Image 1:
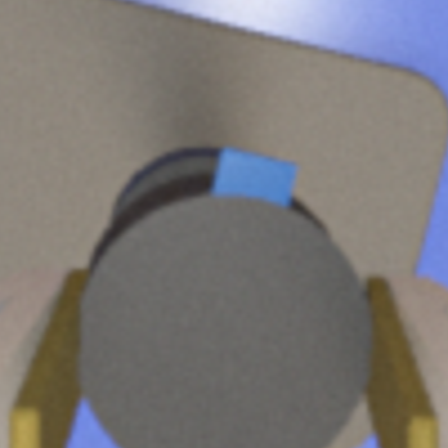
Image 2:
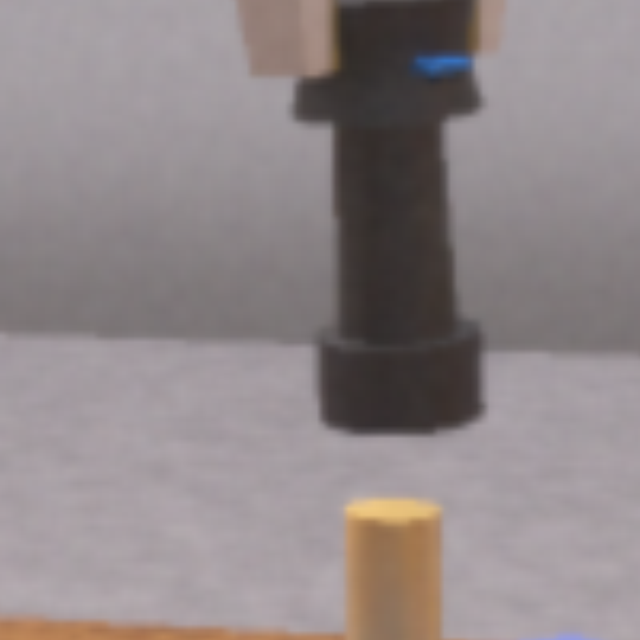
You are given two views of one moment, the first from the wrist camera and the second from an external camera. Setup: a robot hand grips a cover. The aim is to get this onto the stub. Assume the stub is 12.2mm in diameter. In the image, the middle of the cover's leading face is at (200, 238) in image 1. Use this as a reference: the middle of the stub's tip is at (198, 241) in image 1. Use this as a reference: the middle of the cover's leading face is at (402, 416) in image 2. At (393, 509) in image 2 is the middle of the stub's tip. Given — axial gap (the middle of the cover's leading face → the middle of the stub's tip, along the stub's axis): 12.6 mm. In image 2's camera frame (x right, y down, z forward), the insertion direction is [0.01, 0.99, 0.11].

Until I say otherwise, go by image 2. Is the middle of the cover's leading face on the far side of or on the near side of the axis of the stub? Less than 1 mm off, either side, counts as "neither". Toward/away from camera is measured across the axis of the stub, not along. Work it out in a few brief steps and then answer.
Leading end at (402, 416), stub at (393, 509)
Gap along the axis ≈ 12.6 mm
Pushed straight on, it lands at (402, 513)
Its miss has a component of 3.3 px to the near side
Scale that way ≈ 1.75 px/mm
Offset = 3.3 / 1.75 = 1.9 mm
=> Near side

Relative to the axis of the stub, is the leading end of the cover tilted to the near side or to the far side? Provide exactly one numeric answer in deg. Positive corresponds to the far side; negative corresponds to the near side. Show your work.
If it were straight, the cover would be seen about 78° from end-on
It's seen about 76° from end-on
Its tail end leans 78 - 76 = 2° to the near side, so its leading end points to the far side
=> 2
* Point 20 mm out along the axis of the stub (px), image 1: (192, 268)
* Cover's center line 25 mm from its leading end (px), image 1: (209, 277)
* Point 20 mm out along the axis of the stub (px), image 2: (393, 357)
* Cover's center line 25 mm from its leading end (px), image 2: (392, 225)
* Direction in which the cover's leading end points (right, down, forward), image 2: [0.06, 0.99, 0.15]
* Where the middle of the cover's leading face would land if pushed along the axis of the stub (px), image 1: (203, 223)

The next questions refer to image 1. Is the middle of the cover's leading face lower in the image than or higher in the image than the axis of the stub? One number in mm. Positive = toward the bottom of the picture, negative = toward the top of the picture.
-2.1
